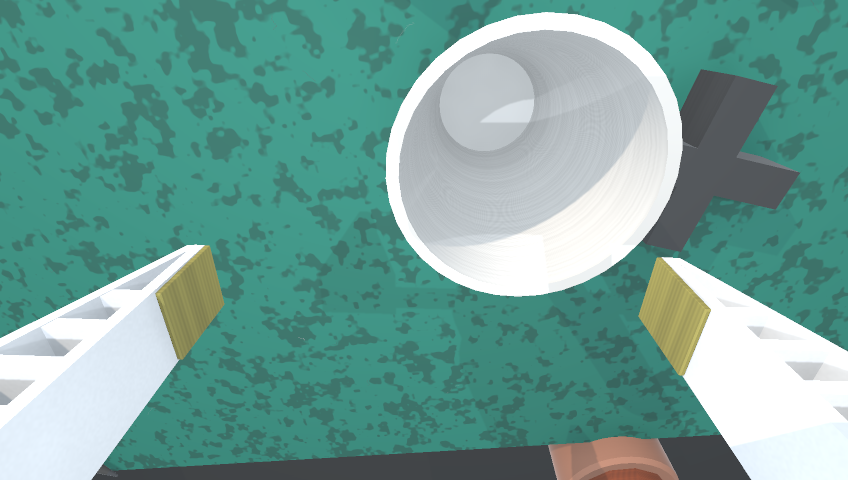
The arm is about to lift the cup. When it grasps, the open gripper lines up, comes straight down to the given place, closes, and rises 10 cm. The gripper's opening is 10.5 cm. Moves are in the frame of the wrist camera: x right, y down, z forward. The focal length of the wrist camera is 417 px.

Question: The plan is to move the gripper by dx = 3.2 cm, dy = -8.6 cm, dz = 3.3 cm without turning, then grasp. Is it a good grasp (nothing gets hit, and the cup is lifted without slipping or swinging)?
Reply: No.

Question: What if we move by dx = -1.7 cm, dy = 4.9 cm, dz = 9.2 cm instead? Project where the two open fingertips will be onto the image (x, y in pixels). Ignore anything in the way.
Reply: (278, 362) and (503, 370)

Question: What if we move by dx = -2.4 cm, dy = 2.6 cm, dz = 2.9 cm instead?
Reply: (188, 348) and (520, 359)

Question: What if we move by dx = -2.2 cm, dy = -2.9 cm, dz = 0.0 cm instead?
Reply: (130, 156) and (557, 166)

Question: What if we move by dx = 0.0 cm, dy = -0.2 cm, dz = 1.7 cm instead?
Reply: (247, 264) and (614, 274)

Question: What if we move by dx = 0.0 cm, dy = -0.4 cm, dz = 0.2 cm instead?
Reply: (221, 259) and (642, 271)

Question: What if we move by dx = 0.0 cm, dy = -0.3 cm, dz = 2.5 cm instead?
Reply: (258, 259) and (602, 269)

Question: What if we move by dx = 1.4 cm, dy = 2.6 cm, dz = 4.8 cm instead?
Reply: (323, 335) and (615, 344)
